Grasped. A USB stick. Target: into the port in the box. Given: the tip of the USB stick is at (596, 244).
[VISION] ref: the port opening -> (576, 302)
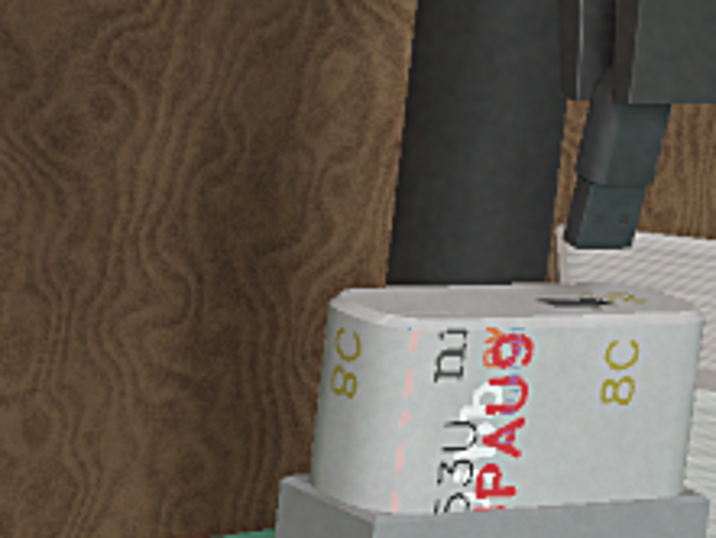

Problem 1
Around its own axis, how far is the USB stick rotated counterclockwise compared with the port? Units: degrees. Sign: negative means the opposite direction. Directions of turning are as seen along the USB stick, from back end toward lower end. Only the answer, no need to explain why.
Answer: -1
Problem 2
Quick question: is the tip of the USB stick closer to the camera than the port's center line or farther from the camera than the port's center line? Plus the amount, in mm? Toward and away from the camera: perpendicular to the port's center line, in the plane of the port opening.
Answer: Can't tell exactly from this view: probably between 11.0 mm closer and 1.0 mm farther. I'd look again from closer, or from another side.
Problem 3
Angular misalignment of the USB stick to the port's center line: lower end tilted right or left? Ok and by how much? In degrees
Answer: Left, 6°
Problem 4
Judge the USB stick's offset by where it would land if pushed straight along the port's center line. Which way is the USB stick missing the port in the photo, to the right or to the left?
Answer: It's missing it to the right.
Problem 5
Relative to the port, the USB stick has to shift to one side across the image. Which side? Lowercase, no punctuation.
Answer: left
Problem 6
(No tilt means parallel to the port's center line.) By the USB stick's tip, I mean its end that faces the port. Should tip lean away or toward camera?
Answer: toward
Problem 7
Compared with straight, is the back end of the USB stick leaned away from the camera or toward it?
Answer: Toward the camera
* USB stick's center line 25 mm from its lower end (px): (630, 106)
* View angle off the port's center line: 79°
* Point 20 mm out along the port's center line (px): (590, 188)
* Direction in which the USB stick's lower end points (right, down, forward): [-0.21, 0.93, 0.29]
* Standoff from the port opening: 11.3 mm
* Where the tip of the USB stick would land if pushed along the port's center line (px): (588, 309)
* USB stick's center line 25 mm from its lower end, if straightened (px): (614, 99)
